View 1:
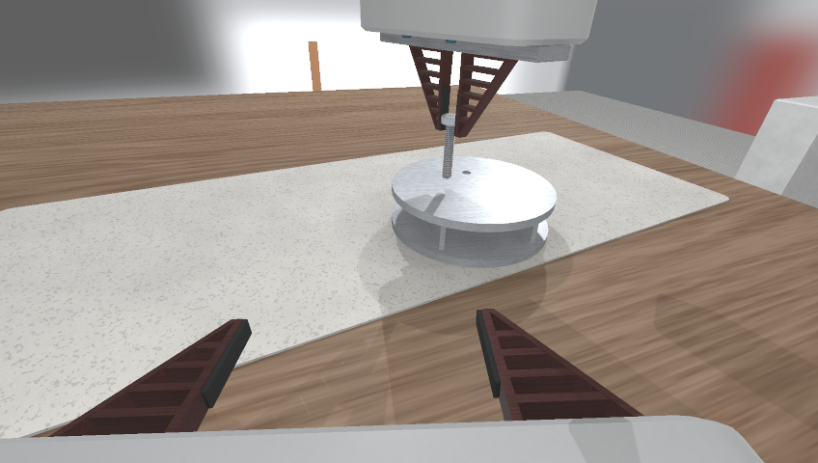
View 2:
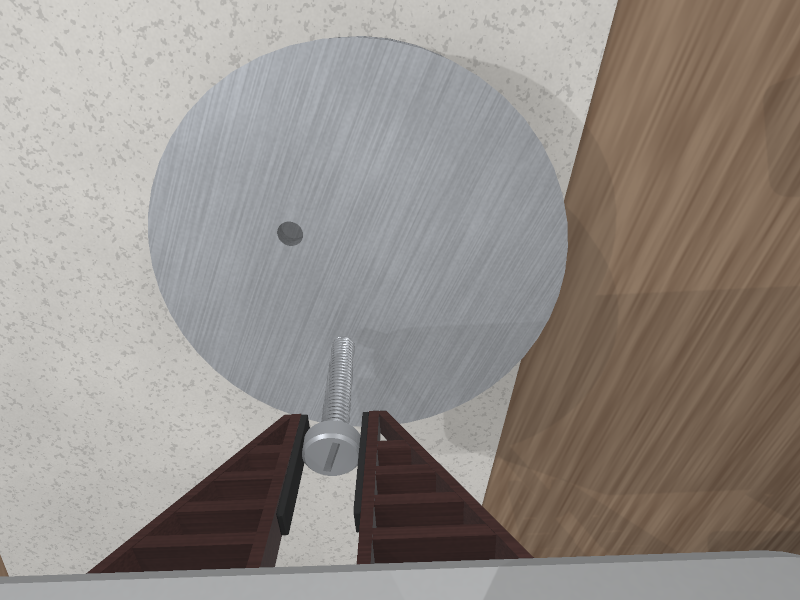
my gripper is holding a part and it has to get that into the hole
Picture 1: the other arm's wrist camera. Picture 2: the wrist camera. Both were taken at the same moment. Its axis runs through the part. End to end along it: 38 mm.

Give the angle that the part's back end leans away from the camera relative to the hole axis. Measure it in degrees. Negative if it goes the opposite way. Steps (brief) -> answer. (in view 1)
If it were straight, the part would be seen about 68° from end-on
It's seen about 65° from end-on
Its back end leans 68 - 65 = 3° toward the camera, so its tip points away from the camera
Final answer: -3

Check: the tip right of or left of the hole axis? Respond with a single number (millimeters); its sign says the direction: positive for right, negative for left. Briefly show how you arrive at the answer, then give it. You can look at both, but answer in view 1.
Tip at [446, 176], hole at [466, 172]
Gap along the axis ≈ 6.9 mm
Pushed straight in, it lands at [445, 187]
Its miss has a component of 19.2 px left
Scale that way ≈ 1.53 px/mm
Offset = 19.2 / 1.53 = 12.5 mm
Final answer: -12.5

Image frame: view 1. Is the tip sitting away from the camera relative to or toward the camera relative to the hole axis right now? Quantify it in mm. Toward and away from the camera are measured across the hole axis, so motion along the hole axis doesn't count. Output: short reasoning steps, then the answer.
View 1: tip at [446, 176], hole at [466, 172]
View 2: tip at [343, 345], hole at [290, 233]
Let g be the gap along the axis, d the offset away from view 1's camera, and s the offset to the right in view 1
s ≈ -12.6 mm
In view 1 it looks -3.8 mm out along the axis: 0.93 g + 0.37 d + 0.01 s = -3.8
In view 2 it looks 24.4 mm across the axis (right is positive): -0.98 d + 0.2 s = 24.4
Solving: g = 7.0 mm, d = -27.5 mm
Final answer: Toward, 27.5 mm
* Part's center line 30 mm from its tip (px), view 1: [450, 129]
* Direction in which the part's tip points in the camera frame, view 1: [-0.02, 0.84, 0.55]
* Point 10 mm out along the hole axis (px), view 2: [282, 249]
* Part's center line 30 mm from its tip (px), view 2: [334, 428]
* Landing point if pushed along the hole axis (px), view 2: [345, 331]

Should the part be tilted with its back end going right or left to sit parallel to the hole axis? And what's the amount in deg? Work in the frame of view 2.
Left, 2 deg

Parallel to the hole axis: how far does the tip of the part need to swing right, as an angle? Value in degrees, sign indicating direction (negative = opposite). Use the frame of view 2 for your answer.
2
